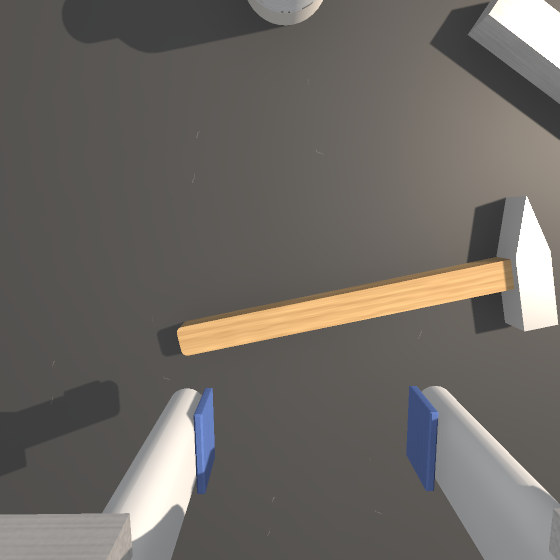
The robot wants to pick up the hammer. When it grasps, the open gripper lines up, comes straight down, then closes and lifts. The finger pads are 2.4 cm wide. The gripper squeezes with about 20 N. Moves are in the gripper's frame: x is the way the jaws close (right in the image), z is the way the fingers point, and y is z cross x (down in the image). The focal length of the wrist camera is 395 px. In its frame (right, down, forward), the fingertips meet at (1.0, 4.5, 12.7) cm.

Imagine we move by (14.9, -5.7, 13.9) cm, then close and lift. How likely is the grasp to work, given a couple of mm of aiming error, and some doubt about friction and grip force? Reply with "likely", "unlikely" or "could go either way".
likely
